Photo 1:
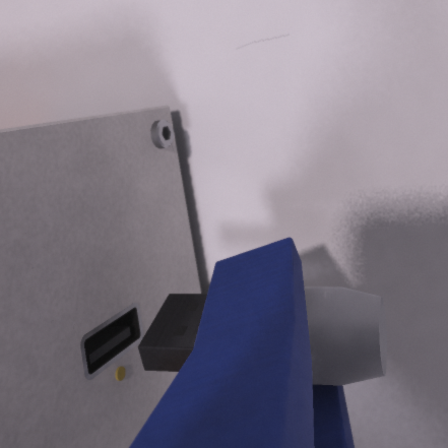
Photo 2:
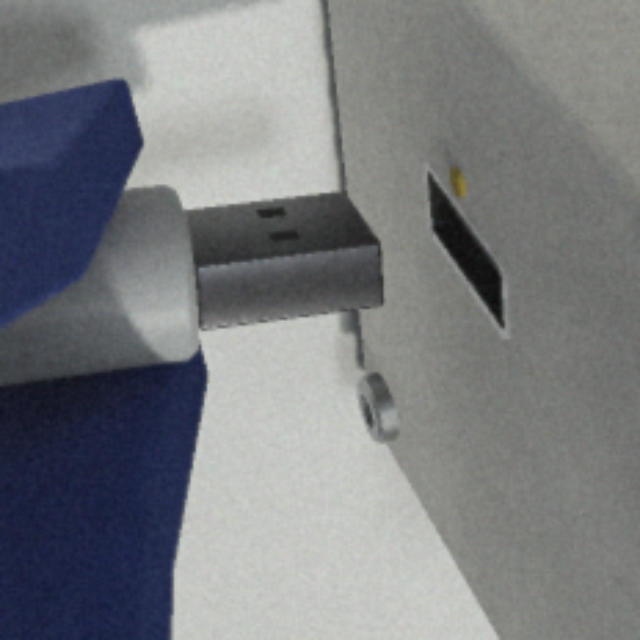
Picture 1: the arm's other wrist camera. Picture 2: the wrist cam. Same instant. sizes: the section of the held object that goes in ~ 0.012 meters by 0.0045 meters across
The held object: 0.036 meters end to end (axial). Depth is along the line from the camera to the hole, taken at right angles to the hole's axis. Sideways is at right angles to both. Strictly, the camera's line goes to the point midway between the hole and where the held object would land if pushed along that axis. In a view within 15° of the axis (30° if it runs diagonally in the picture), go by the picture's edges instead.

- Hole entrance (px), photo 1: x=114, y=338
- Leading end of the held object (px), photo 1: x=156, y=329
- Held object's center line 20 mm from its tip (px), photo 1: x=277, y=332
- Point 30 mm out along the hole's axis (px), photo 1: x=286, y=339
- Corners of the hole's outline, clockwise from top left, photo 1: x=83, y=340, x=136, y=305, x=141, y=336, x=88, y=376
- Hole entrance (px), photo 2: x=465, y=247
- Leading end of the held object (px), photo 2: x=364, y=246
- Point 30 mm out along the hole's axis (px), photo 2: x=19, y=383
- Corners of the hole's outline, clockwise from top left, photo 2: x=427, y=167, x=501, y=269, x=505, y=332, x=431, y=228
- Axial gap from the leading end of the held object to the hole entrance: 5.9 mm
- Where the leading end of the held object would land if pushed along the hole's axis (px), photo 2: x=446, y=221
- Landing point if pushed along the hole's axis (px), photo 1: x=127, y=329
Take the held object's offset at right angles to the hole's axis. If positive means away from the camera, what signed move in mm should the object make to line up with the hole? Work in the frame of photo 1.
-3.0 mm
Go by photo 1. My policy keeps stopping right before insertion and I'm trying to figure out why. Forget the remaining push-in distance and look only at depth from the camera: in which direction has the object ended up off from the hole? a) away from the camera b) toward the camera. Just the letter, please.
a
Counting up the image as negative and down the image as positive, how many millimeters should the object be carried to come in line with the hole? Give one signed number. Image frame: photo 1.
+1.3 mm
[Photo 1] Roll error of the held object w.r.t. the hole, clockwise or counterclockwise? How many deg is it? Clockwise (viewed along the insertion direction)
17.2° counterclockwise
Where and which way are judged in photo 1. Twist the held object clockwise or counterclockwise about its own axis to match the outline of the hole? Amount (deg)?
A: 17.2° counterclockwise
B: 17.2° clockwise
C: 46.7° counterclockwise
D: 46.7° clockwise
B
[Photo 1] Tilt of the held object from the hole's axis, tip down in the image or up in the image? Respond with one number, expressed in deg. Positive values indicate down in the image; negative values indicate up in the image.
-1.1
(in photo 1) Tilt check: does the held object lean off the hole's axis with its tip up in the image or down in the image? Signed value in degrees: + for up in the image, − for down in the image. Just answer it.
1.1
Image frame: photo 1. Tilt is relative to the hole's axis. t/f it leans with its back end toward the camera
false
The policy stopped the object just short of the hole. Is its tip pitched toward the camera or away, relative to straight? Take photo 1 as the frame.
Its tip is pitched toward the camera.
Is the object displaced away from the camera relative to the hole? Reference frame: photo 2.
Yes
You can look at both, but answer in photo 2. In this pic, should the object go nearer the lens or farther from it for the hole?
Nearer
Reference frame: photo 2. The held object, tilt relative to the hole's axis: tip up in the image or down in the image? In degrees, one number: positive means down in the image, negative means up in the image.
9.2
